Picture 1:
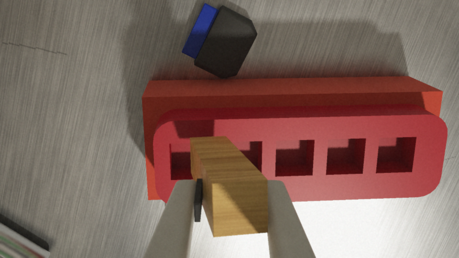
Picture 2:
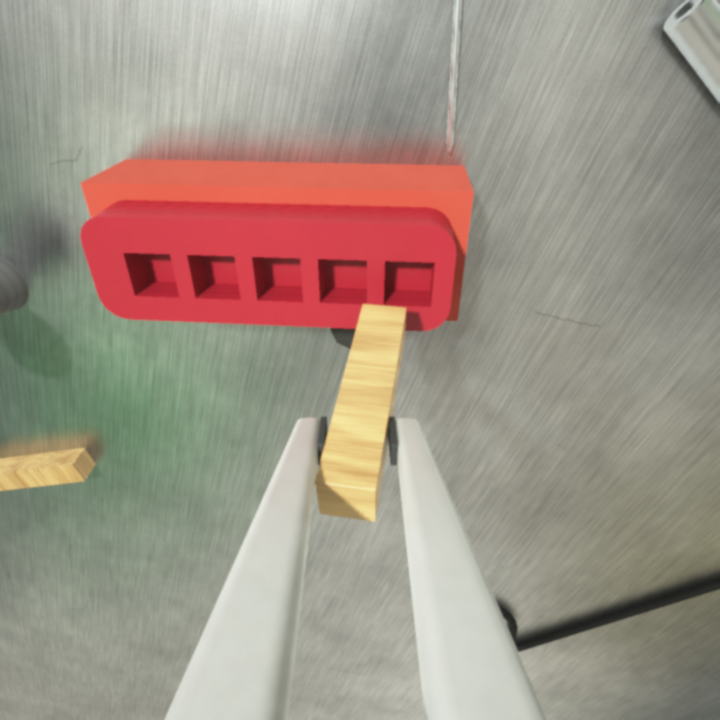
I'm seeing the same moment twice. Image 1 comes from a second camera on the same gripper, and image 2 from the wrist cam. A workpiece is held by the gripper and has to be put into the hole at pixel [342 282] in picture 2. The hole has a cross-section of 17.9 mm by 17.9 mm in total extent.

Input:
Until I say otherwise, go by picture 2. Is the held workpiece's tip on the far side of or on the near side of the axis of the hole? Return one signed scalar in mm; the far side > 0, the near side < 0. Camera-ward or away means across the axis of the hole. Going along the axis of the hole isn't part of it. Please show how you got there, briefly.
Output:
Picture 2: tip at (384, 322), hole at (342, 282)
Picture 1: tip at (208, 154), hole at (242, 159)
Let g be the gap along the axis, d the offset away from picture 2's camera, and s the offset to the right in picture 2
s ≈ 17.1 mm
In picture 2 it looks 10.1 mm out along the axis: 0.44 g + 0.89 d - 0.09 s = 10.1
In picture 1 it looks -6.2 mm out along the axis: 0.38 g - 0.85 d - 0.36 s = -6.2
Solving: g = 13.8 mm, d = 6.2 mm
So: 6.2
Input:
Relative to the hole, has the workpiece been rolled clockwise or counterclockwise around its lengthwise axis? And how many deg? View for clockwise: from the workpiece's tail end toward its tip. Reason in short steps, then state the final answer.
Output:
Across its tip, its midline runs from (363, 320) to (405, 324)
Matched to the hole, that would run from (363, 320) to (405, 324)
So it's rolled about 0°
So: 0°
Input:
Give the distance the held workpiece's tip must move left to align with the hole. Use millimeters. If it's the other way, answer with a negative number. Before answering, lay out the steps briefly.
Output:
Tip at (384, 322), hole at (342, 282)
Gap along the axis ≈ 13.5 mm
Pushed straight in, it lands at (385, 304)
Its miss has a component of 45.8 px right
Scale that way ≈ 2.68 px/mm
Offset = 45.8 / 2.68 = 17.1 mm
So: 17.1
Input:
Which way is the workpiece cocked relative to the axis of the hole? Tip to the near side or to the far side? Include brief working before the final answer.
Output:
If it were straight, the workpiece would be seen about 30° from end-on
It's seen about 40° from end-on
Its tail end leans 40 - 30 = 10° to the far side, so its tip points to the near side
So: Near side
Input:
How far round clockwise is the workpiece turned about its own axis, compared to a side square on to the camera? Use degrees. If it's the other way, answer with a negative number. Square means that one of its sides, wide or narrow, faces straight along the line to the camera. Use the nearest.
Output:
-9
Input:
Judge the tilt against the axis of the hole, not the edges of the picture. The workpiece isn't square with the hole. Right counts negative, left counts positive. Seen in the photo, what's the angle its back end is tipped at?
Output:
4°
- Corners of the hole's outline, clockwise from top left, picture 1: (223, 142), (262, 141), (261, 177), (223, 178)
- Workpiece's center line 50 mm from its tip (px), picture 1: (227, 185)
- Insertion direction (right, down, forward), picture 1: [-0.08, -0.31, 0.95]
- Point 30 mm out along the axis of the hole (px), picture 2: (332, 322)
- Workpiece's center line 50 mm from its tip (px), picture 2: (361, 432)
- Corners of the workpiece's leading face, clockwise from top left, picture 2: (362, 303), (406, 307), (404, 340), (363, 336)
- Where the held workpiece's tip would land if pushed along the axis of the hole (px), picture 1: (207, 143)
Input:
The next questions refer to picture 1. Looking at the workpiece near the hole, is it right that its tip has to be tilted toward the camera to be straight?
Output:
Yes
